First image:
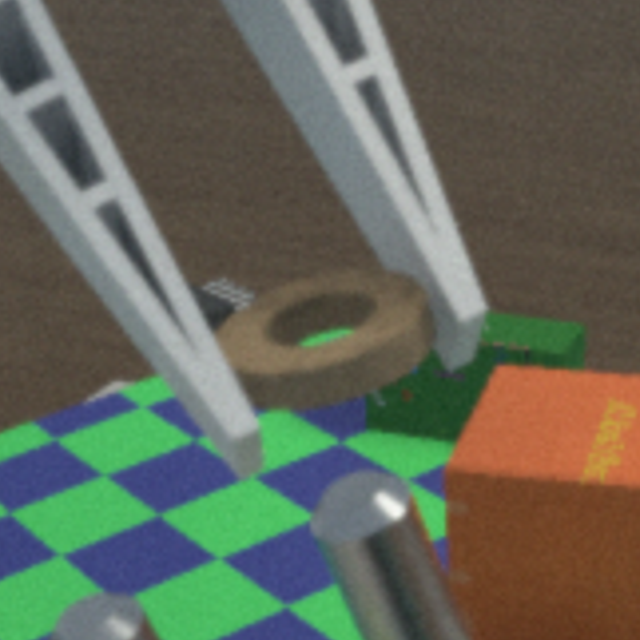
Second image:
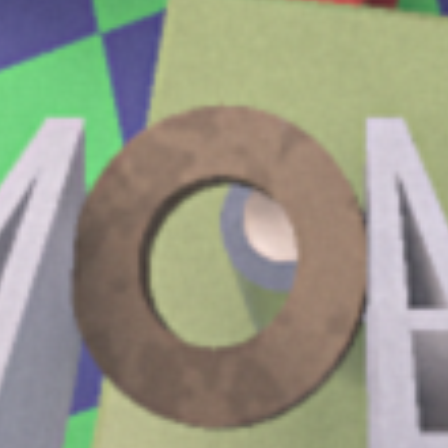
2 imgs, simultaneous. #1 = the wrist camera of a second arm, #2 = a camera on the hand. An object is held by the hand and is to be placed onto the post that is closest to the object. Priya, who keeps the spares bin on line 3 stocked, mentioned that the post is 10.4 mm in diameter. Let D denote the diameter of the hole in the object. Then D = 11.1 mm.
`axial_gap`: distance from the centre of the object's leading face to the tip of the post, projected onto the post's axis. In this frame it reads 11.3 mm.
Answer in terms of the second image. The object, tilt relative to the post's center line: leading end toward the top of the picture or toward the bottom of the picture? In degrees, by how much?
0°
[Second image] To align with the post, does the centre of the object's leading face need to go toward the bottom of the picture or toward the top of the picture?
up
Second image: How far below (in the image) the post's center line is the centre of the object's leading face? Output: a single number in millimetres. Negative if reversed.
+5.1
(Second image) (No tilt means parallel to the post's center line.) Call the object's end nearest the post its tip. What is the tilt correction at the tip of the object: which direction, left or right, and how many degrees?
Left, 6°
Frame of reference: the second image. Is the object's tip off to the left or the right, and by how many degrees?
The right, 6°
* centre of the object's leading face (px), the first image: (330, 357)
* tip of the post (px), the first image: (353, 491)
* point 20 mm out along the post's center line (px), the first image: (278, 315)
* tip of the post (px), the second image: (285, 217)
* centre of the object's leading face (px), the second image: (226, 267)
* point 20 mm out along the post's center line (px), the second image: (279, 170)
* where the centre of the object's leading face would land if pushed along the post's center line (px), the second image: (234, 286)
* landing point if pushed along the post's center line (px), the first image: (369, 452)
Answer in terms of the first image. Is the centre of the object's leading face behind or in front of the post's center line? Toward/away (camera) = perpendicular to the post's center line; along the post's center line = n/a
behind
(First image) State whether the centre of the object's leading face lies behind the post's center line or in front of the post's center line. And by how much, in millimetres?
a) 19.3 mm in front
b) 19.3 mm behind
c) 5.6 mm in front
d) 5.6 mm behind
d
